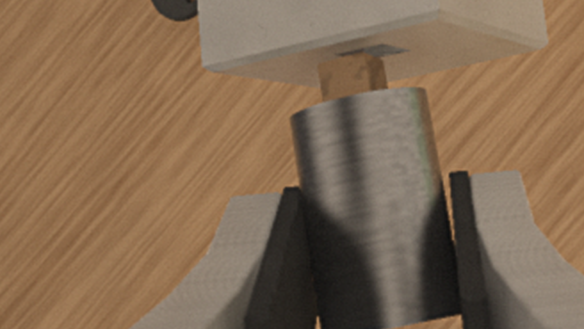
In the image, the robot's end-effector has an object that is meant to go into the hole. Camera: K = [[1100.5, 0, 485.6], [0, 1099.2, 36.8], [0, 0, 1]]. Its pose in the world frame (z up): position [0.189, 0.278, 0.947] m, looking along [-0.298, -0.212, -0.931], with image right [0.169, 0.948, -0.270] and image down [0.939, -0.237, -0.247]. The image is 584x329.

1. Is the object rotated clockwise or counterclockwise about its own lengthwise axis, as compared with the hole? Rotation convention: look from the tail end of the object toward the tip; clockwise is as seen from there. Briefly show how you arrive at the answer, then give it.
Across its tip, its midline runs from [327, 67] to [373, 55]
Matched to the hole, that would run from [329, 68] to [371, 54]
So it's rolled about 10° clockwise
Final answer: clockwise
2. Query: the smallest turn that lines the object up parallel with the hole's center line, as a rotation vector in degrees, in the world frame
[0, 1, -4]
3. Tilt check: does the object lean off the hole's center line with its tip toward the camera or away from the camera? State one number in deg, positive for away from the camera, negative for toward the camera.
3
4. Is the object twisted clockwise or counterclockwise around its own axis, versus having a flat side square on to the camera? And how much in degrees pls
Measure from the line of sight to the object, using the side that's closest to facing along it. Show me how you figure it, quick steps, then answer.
Across its tip, its midline runs from [327, 67] to [373, 55]
Square to the camera, that would run from [325, 65] to [375, 57]
So it's rolled about 22° counterclockwise
Final answer: counterclockwise, 22°
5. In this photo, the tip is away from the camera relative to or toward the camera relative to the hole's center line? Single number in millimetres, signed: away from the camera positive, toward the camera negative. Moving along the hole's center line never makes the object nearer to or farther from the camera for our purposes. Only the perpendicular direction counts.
-1.8
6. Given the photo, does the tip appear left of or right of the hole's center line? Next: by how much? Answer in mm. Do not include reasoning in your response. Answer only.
left, 3.0 mm
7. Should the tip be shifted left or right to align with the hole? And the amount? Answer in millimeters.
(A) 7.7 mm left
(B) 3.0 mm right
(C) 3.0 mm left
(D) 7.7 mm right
B
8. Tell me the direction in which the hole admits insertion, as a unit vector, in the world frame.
[-0.99, 0.07, 0.09]
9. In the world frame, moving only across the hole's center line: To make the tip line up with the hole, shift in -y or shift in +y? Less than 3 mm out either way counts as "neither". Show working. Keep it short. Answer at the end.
Move right ≈ 3.0 mm, along [0.04, 0.94, -0.35]
Move away from the camera ≈ 1.8 mm, along [-0.11, -0.34, -0.93]
y: 3.0 × 0.94 + 1.8 × -0.34 = 2.2 mm
Final answer: neither
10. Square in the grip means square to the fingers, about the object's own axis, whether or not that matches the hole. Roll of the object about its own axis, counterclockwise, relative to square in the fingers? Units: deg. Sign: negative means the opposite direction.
19
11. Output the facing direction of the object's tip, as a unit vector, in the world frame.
[-1.00, 0.00, 0.06]
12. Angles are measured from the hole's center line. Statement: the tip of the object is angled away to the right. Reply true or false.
false
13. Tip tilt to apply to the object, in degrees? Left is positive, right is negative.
-3°
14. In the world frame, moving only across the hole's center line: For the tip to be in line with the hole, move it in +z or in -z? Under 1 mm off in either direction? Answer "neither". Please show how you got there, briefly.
Move right ≈ 3.0 mm, along [0.04, 0.94, -0.35]
Move away from the camera ≈ 1.8 mm, along [-0.11, -0.34, -0.93]
z: 3.0 × -0.35 + 1.8 × -0.93 = -2.7 mm
Final answer: -z
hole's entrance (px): [373, 52]
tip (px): [350, 61]
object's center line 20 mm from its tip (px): [376, 218]
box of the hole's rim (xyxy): [336, 44, 409, 60]
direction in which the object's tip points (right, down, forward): [-0.19, -0.95, 0.24]
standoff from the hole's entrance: 1.2 mm
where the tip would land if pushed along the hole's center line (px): [349, 52]
